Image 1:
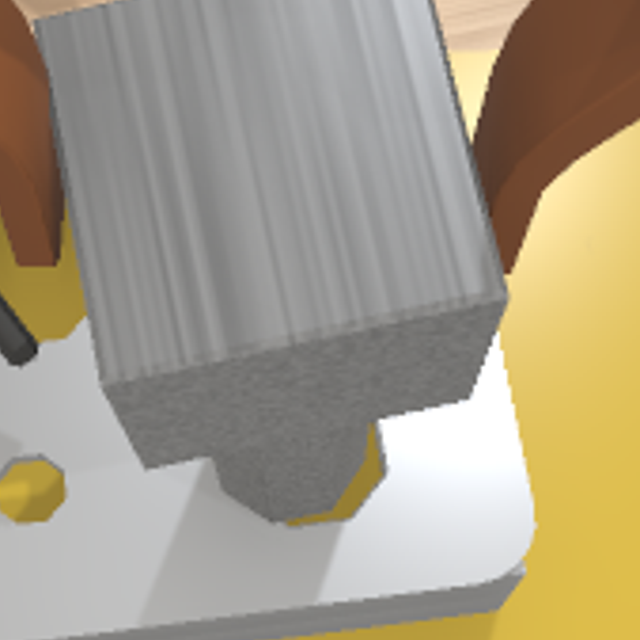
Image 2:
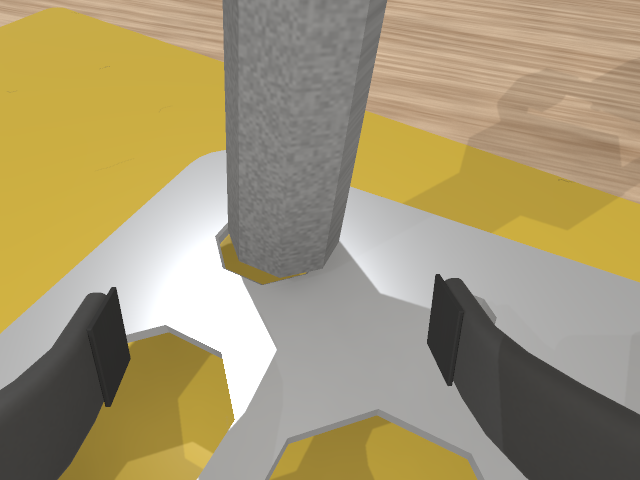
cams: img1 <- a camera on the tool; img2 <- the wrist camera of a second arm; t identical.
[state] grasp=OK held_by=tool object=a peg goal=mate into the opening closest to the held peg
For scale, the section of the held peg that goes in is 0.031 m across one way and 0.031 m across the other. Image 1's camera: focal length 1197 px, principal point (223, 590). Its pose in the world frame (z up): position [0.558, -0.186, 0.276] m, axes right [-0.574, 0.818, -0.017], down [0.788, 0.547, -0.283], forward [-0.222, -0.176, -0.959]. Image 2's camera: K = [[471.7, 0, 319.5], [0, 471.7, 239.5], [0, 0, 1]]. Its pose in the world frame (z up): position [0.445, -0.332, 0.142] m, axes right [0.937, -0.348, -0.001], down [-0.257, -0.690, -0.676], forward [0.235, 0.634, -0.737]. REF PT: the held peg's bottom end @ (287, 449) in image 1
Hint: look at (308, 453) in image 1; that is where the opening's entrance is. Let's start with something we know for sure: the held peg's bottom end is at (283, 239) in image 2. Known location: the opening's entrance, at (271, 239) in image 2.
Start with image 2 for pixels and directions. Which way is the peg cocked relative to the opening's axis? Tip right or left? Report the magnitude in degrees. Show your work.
Tip at (283, 239)
50 mm back along its center line: (297, 83)
If it were straight, that would be at (270, 89)
The difference has a component of 27.3 px right
At about 4.38 px/mm, that's 27.3 / 4.38 = 6.2 mm
Its back end leans asin(6.2 / 50) = 7° that way, so its tip points left
Answer: Left, 7°

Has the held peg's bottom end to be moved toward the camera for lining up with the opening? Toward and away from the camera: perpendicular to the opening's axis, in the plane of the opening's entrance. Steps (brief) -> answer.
Image 2: tip at (283, 239), opening at (271, 239)
Image 1: tip at (287, 449), opening at (308, 453)
Let g be the gap along the axis, d the offset away from image 2's camera, and s the offset to the right in image 2
s ≈ 3.8 mm
In image 2 it looks -0.3 mm out along the axis: 0.68 g + 0.73 d - 0.01 s = -0.3
In image 1 it looks 0.2 mm out along the axis: 0.39 g - 0.59 d - 0.71 s = 0.2
Solving: g = 2.9 mm, d = -3.0 mm
Answer: No

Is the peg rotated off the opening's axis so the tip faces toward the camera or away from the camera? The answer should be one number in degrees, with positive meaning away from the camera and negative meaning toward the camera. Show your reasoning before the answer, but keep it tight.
Tip at (283, 239)
50 mm back along its center line: (297, 83)
If it were straight, that would be at (270, 89)
The difference has a component of 5.6 px away from the camera
At about 2.27 px/mm, that's 5.6 / 2.27 = 2.5 mm
Its back end leans asin(2.5 / 50) = 3° that way, so its tip points toward the camera
Answer: -3
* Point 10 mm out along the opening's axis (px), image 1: (311, 434)
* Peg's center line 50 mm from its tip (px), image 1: (280, 369)
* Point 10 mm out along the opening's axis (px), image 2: (268, 216)
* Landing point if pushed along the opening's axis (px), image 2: (284, 245)
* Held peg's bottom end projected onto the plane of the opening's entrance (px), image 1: (286, 455)

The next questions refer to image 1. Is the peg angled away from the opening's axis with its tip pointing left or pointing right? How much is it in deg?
Right, 3°

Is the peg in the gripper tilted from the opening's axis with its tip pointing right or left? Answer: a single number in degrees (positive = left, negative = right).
-3
